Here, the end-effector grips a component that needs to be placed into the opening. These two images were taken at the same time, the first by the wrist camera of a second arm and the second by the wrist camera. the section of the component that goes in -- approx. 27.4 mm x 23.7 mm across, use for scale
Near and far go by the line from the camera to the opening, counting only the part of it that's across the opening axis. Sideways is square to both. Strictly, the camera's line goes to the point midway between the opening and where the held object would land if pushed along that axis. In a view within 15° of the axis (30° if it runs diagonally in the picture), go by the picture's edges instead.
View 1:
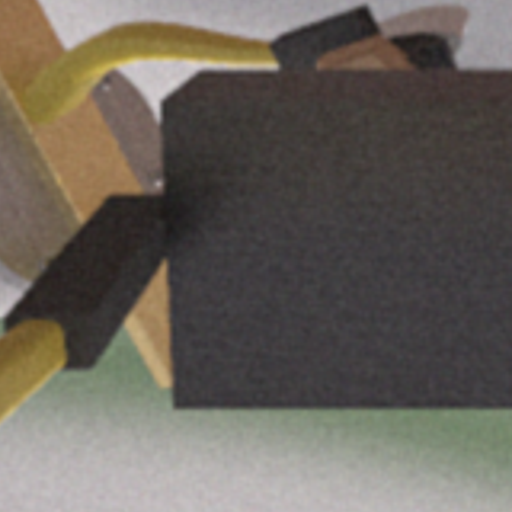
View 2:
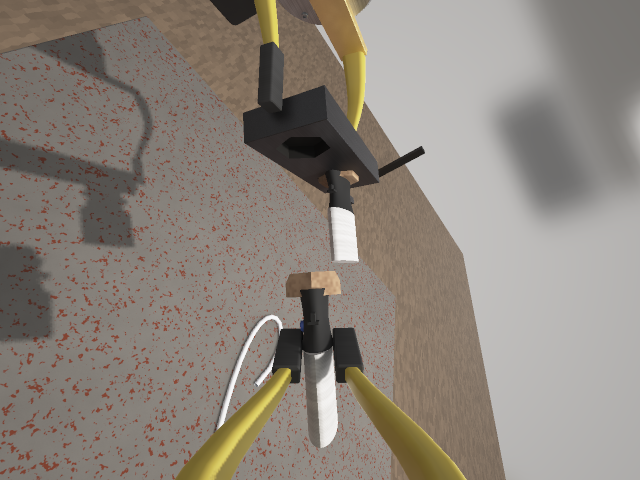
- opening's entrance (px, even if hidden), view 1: x=340, y=209
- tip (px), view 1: x=362, y=106
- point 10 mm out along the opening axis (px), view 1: x=353, y=184
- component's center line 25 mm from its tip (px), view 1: x=380, y=74
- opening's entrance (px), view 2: x=303, y=148
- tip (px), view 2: x=313, y=273
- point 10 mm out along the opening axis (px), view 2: x=304, y=166
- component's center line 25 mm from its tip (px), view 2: x=317, y=329
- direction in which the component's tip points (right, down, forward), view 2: [-0.07, -0.99, 0.15]
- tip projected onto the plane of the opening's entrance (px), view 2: x=303, y=139
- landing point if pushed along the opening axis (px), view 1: x=285, y=237
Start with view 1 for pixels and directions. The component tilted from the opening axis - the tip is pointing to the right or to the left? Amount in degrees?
0°
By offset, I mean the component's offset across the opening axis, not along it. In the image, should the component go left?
No
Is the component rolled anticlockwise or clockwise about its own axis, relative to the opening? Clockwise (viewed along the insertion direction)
clockwise
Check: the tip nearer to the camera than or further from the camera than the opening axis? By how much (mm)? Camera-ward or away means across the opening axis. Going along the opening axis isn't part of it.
further, 7.9 mm
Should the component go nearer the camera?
Yes
